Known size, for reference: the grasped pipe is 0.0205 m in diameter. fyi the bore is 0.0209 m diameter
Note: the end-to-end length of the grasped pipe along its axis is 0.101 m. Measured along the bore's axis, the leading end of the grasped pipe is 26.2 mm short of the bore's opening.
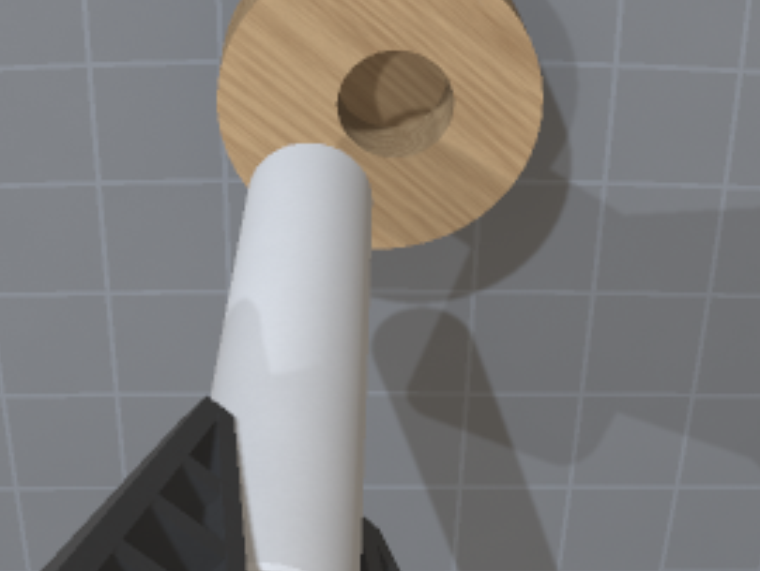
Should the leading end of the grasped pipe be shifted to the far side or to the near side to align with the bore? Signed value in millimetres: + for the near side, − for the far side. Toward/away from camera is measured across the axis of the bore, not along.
5
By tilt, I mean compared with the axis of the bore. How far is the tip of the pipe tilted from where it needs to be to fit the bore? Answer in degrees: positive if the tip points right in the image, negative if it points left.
+3°
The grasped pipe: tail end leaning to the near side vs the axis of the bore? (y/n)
no
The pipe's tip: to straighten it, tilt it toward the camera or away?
Away, by 2°.
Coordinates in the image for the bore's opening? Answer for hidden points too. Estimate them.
[395, 104]
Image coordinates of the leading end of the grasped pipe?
[309, 198]
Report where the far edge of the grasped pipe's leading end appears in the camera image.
[315, 252]
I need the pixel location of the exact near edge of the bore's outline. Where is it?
[391, 50]
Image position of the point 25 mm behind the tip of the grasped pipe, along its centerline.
[301, 276]
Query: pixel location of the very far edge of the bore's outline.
[399, 157]
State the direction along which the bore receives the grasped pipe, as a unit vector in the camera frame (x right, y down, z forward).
[0.03, -0.60, 0.80]
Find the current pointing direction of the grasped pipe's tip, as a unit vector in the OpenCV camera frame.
[0.09, -0.63, 0.77]
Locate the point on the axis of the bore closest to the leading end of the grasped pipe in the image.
[405, 164]
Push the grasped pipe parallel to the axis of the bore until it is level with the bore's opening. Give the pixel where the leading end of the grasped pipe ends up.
[309, 136]
